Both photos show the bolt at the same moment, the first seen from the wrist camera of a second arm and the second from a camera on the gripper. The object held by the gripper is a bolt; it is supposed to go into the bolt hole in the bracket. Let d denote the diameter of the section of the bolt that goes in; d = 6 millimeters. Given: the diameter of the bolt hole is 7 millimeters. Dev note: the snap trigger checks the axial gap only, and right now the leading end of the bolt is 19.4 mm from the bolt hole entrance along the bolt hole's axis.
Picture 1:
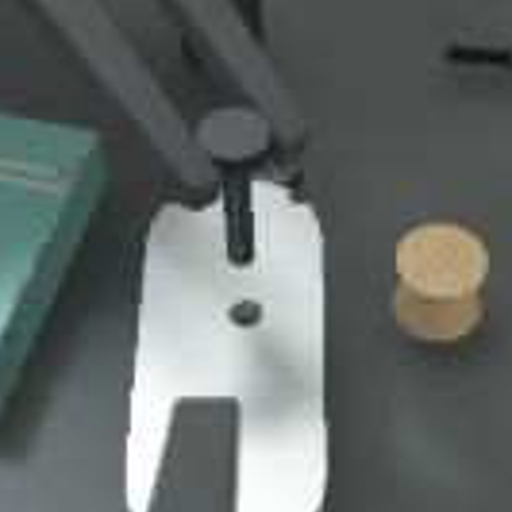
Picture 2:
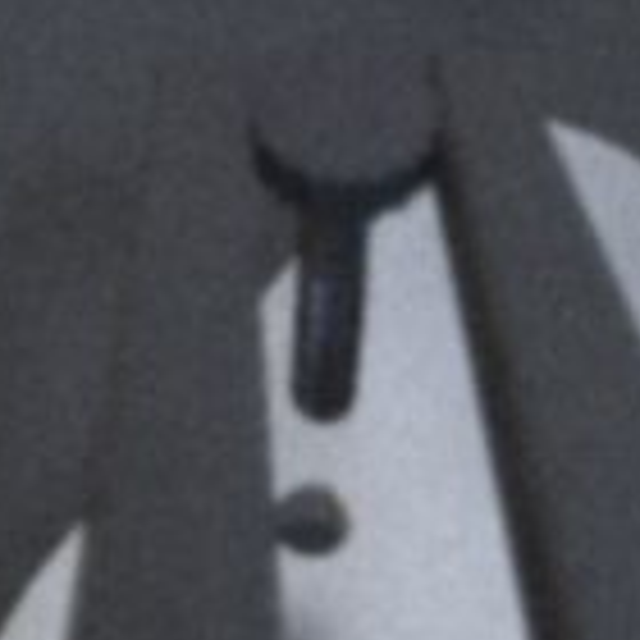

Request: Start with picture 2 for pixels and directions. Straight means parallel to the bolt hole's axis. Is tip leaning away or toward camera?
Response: away
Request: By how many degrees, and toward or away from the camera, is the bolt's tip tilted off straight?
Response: 2 degrees, away from the camera.
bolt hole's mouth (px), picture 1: (245, 312)
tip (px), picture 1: (241, 256)
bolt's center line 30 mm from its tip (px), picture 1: (235, 158)
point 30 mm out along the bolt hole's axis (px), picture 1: (240, 228)
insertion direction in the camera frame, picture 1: [0.00, 0.66, 0.75]
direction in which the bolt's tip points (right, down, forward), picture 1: [0.01, 0.69, 0.72]
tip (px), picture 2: (323, 395)
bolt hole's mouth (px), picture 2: (311, 518)
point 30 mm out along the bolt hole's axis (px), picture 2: (332, 309)
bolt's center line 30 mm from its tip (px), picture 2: (340, 167)
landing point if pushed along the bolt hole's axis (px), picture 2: (309, 526)
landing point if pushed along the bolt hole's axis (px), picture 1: (244, 310)
